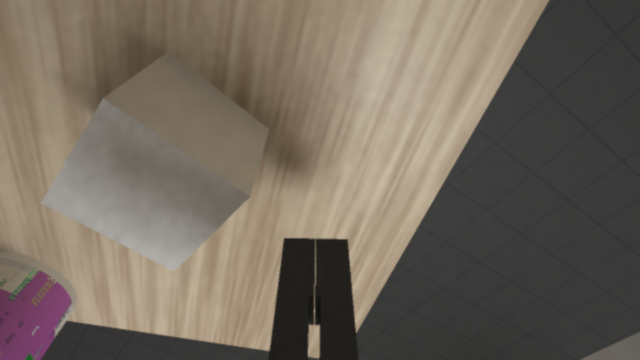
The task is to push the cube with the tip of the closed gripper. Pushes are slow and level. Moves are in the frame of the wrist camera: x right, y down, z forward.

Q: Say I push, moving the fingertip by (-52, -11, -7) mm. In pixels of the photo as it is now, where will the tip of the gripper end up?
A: (172, 226)

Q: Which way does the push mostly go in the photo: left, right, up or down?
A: left

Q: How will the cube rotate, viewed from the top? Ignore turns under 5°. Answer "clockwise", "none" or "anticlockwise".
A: clockwise
